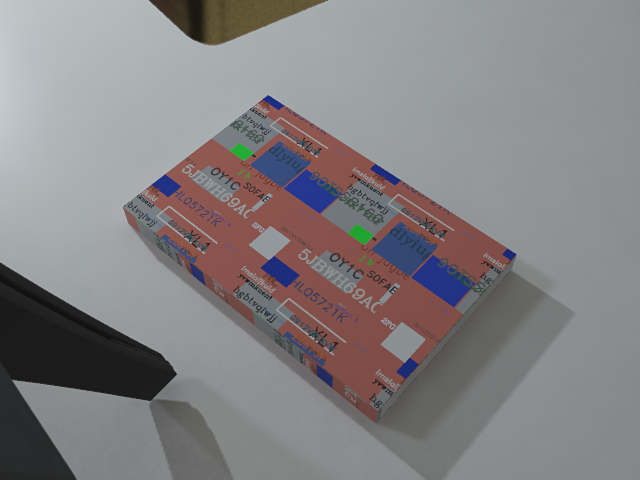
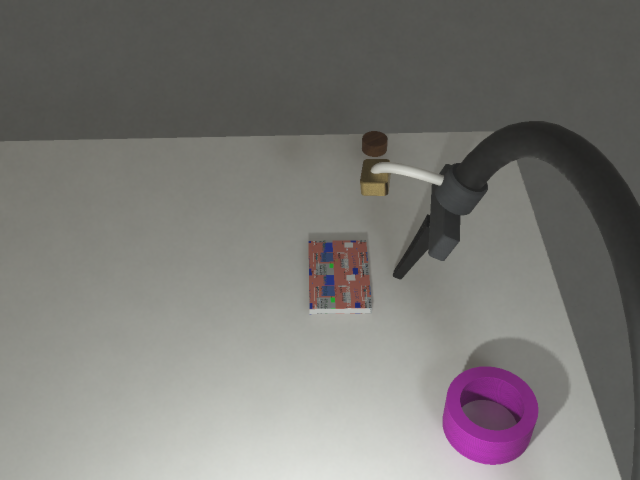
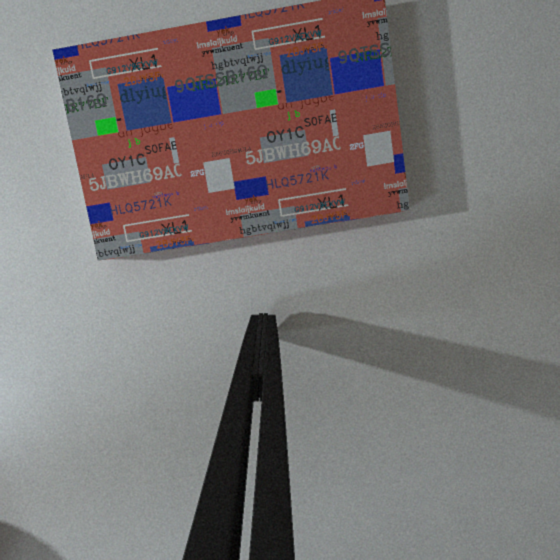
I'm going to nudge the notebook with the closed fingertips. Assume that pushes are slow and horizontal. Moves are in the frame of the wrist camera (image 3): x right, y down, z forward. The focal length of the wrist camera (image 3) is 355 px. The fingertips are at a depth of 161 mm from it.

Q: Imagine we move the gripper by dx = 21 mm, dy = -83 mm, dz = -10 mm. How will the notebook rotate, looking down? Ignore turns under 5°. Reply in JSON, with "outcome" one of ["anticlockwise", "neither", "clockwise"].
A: {"outcome": "anticlockwise"}
